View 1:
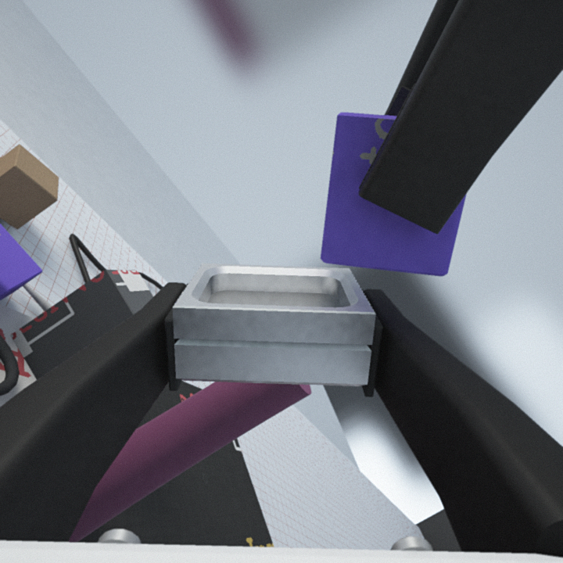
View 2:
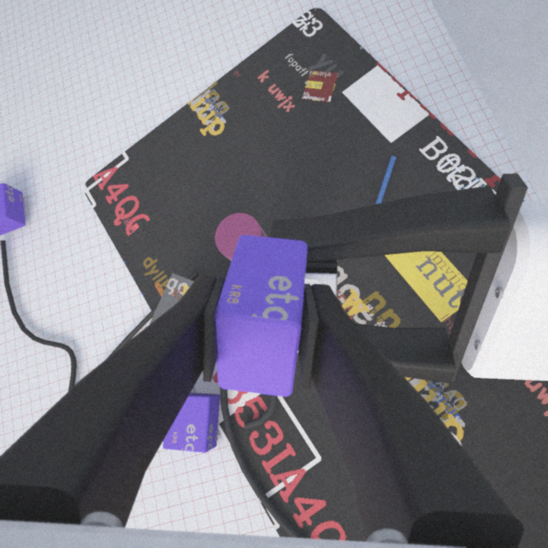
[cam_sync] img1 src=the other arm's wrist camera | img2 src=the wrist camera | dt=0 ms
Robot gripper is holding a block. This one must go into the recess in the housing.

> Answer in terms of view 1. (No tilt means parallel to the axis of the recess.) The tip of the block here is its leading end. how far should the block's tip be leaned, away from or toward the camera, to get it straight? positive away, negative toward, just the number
-2°

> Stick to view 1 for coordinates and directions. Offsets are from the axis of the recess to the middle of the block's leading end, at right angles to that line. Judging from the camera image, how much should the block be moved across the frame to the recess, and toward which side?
32.3 mm toward the left

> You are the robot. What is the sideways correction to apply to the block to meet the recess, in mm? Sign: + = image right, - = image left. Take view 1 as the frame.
-32.3 mm

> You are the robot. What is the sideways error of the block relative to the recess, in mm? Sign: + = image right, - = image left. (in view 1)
+32.3 mm

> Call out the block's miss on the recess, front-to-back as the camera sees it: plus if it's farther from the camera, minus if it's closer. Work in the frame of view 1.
+8.7 mm

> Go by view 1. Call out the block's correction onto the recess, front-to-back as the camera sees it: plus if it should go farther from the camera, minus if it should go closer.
-8.7 mm

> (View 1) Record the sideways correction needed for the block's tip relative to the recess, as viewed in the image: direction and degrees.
Right, 3°

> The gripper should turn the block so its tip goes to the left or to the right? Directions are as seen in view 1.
So the tip goes to the right.

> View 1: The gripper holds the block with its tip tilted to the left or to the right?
The tip is tilted to the left.
